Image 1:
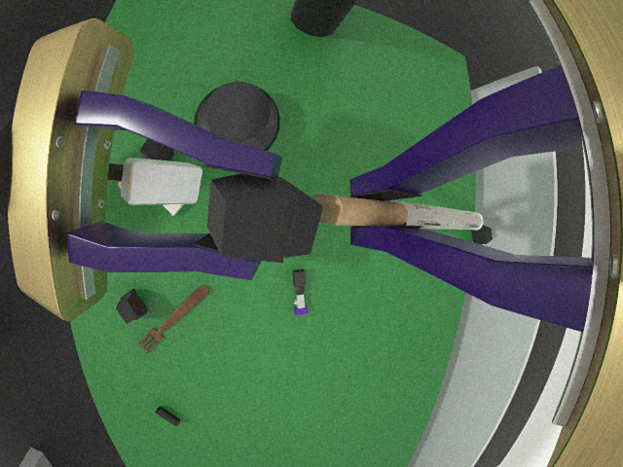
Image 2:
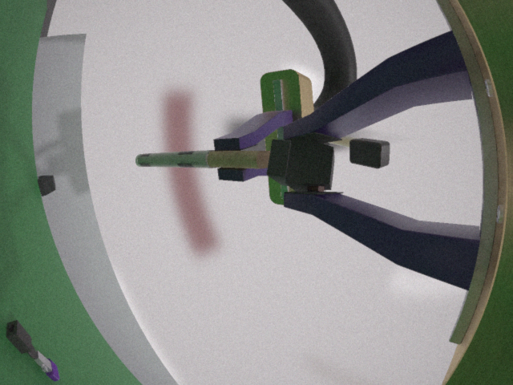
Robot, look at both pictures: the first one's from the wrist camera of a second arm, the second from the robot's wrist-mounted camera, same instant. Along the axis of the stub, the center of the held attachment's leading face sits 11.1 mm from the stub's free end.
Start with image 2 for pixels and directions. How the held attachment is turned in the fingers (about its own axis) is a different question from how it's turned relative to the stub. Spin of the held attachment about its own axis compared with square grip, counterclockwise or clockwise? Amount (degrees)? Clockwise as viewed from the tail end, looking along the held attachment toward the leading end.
Clockwise, 10°
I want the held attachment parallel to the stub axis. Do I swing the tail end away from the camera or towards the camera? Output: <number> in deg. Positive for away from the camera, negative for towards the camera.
-5
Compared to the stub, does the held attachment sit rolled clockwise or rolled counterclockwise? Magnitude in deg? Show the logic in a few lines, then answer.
Across its leading end, its midline runs from (275, 181) to (280, 148)
Matched to the stub, that would run from (276, 181) to (278, 147)
So it's rolled about 18° clockwise
So: Clockwise, 18°
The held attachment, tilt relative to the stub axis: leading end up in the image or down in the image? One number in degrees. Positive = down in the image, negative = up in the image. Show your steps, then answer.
Leading end at (277, 164)
30 mm back along its center line: (327, 169)
If it were straight, that would be at (326, 167)
The difference has a component of 2.4 px down in the image
At about 1.77 px/mm, that's 2.4 / 1.77 = 1.4 mm
Its tail end leans asin(1.4 / 30) = 3° that way, so its leading end points up in the image
So: -3
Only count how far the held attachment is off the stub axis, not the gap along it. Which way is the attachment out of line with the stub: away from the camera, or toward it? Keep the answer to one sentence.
It is out of line toward the camera.
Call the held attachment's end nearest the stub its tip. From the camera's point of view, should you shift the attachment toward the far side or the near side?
The far side
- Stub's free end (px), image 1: (324, 208)
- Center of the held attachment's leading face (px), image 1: (294, 212)
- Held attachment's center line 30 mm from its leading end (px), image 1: (223, 215)
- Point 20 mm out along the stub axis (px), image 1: (280, 206)
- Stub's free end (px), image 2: (265, 159)
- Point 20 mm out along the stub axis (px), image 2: (294, 160)
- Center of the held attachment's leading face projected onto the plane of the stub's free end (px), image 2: (261, 163)
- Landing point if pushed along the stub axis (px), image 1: (317, 213)
